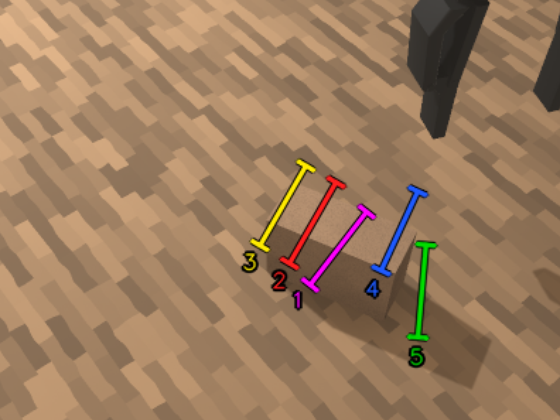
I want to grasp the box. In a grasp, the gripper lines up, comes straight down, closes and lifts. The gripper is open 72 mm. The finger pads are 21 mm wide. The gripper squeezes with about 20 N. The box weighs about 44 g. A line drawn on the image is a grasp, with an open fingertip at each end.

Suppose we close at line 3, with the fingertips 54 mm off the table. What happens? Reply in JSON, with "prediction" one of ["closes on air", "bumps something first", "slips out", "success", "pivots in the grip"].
{"prediction": "success"}
